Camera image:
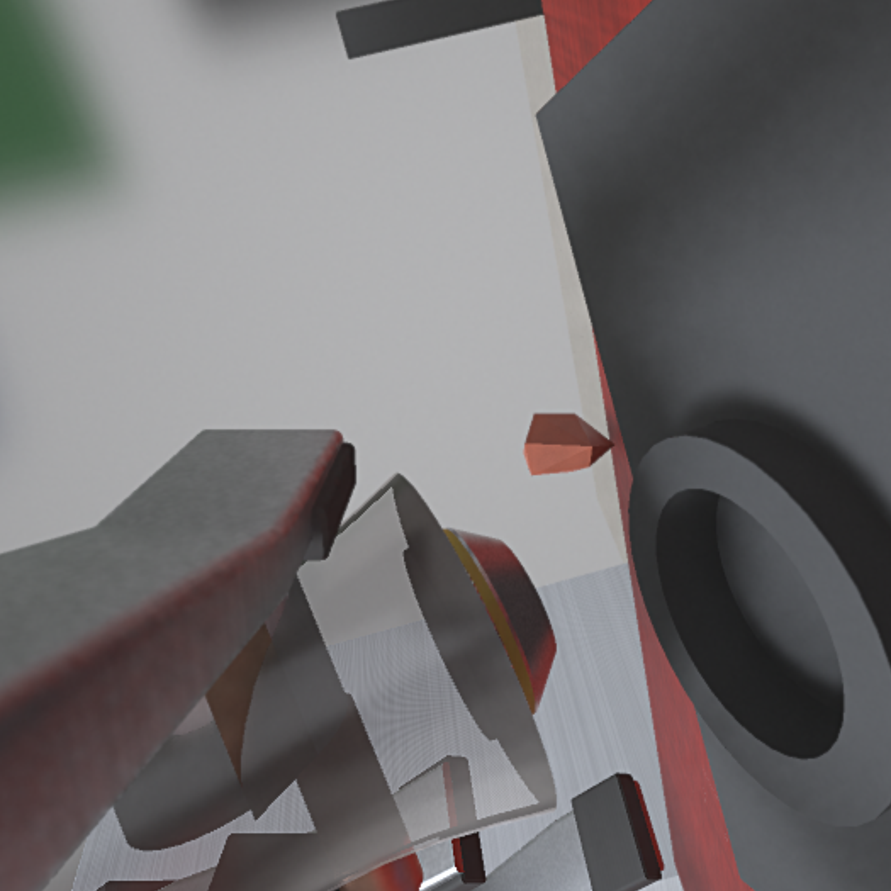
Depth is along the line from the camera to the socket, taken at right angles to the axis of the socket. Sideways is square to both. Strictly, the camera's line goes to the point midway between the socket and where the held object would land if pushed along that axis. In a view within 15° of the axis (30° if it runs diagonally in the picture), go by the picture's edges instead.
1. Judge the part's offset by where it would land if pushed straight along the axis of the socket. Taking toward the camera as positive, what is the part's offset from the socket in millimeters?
-30.6 mm
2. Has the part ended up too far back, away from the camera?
Yes
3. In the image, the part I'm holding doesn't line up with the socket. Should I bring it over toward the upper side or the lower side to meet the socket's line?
lower
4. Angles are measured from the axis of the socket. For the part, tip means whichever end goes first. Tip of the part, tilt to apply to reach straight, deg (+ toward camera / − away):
-6°
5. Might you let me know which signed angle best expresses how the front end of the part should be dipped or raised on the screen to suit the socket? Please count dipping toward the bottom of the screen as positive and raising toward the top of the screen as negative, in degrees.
+7°
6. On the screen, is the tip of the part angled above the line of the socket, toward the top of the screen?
Yes
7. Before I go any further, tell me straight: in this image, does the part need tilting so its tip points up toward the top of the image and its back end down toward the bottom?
No
